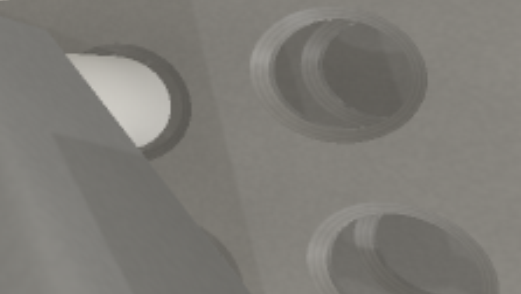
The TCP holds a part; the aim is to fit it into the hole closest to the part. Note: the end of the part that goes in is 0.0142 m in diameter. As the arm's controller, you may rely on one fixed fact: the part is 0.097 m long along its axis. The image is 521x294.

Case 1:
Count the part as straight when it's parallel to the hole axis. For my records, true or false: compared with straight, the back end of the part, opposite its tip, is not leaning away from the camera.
True
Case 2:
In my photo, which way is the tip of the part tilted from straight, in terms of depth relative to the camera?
Away from the camera
